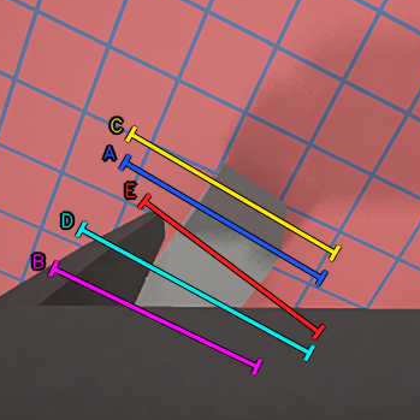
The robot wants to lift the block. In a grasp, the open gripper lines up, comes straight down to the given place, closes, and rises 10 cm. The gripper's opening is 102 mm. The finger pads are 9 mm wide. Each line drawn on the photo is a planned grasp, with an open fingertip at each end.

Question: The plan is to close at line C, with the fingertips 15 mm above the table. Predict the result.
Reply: It's held firmly, and lifts cleanly.
